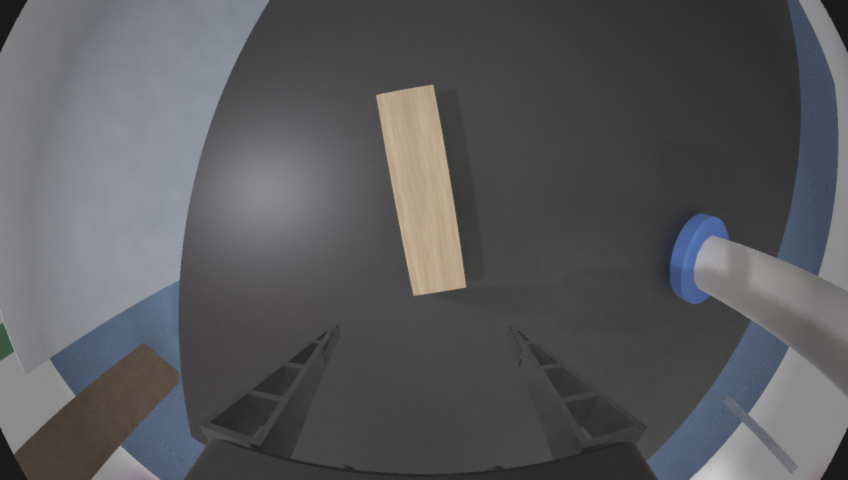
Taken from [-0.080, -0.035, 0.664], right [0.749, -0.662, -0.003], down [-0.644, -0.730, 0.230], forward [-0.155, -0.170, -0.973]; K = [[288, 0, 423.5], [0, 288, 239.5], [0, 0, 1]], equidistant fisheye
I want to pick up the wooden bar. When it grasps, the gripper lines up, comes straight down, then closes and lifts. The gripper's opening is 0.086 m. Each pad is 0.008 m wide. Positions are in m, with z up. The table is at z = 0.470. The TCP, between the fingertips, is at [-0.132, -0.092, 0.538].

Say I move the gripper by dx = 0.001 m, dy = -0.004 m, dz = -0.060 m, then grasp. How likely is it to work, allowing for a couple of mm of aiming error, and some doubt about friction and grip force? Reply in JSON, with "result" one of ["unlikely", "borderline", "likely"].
{"result": "unlikely"}

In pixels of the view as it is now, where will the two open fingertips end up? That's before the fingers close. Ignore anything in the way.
[367, 289] and [489, 289]

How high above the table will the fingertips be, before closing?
0.008 m

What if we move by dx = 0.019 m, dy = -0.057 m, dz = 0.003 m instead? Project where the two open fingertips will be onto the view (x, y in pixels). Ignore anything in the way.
[439, 381] and [581, 368]

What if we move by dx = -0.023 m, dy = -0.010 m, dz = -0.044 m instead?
[344, 325] and [470, 326]

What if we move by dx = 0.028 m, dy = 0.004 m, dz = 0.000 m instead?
[372, 293] and [545, 291]

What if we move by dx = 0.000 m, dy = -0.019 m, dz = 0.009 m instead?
[362, 363] and [529, 360]
